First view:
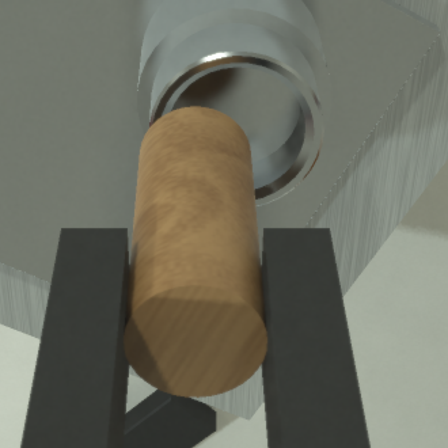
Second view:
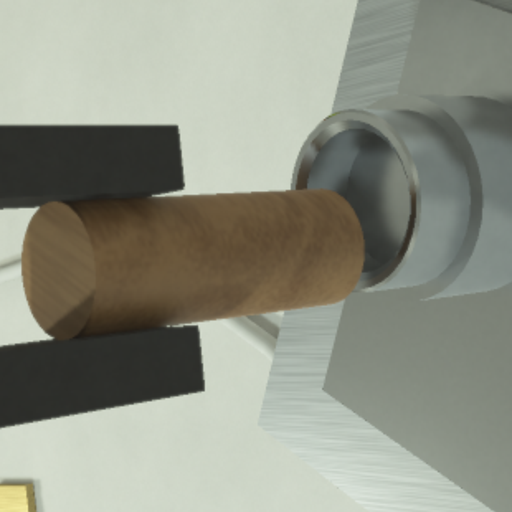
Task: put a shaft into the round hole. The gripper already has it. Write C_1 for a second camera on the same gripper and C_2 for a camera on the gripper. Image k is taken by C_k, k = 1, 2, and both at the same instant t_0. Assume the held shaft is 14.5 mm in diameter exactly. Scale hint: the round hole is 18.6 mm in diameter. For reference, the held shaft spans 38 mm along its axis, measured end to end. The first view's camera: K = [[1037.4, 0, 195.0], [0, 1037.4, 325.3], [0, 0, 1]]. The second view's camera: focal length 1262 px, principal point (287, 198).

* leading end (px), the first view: (195, 157)
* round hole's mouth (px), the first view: (236, 135)
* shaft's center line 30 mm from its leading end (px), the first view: (195, 295)
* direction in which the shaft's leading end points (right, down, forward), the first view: [0.00, -0.62, 0.79]
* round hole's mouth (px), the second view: (350, 201)
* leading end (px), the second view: (322, 246)
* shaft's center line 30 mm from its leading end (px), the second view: (122, 264)
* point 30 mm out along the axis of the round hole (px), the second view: (160, 212)
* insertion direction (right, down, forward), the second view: [0.74, -0.04, 0.67]
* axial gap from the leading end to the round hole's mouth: 6 mm
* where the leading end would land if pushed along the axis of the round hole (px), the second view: (355, 243)
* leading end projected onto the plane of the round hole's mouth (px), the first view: (195, 136)
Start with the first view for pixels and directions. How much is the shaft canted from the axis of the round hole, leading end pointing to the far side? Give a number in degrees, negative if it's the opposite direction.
0
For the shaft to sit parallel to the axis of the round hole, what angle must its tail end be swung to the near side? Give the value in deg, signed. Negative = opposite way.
0
